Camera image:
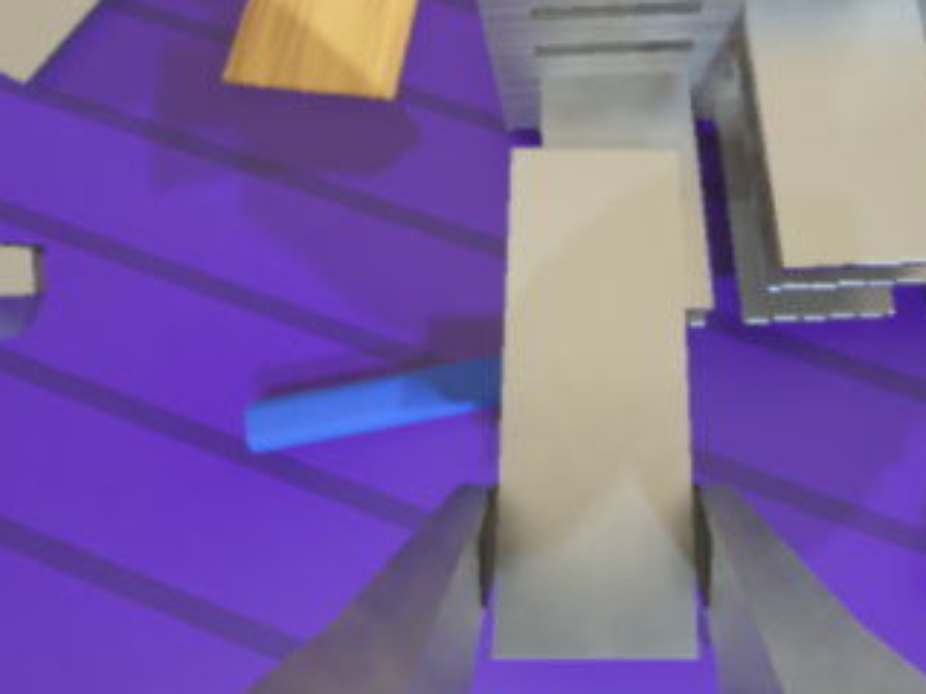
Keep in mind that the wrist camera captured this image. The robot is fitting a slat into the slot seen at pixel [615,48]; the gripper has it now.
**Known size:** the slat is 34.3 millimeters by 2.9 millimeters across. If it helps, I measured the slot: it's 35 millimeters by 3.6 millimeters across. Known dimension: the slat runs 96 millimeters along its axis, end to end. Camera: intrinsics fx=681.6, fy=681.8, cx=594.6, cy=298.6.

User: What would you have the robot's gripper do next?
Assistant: Swing the slat's rear end 3 deg right, pivoting on its tip. Shift the slat 5.8 mm right and 1.0 mm closer to the camera. Then slide it straight in.
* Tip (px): [595, 151]
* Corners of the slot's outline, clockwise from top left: [534, 46], [696, 39], [693, 49], [535, 57]
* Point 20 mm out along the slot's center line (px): [621, 128]
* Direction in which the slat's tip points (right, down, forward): [0.00, -0.96, 0.29]
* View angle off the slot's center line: 52 deg
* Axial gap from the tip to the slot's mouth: 24.5 mm
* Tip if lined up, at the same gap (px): [622, 147]
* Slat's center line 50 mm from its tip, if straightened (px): [609, 388]
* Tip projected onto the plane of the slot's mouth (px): [589, 53]
